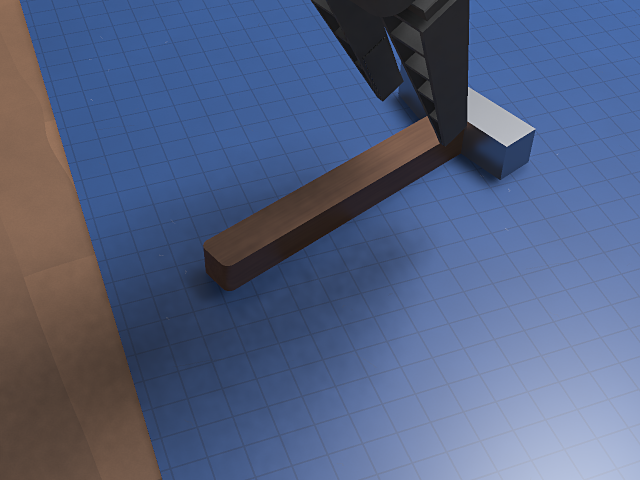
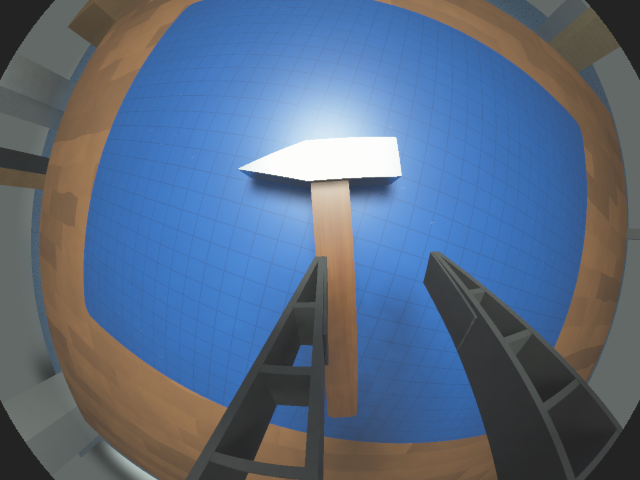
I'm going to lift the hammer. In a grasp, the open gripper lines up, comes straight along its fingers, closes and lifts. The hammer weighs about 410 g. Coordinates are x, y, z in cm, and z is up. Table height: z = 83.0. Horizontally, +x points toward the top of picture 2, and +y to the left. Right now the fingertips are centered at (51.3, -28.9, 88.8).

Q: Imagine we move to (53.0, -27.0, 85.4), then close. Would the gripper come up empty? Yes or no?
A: Yes
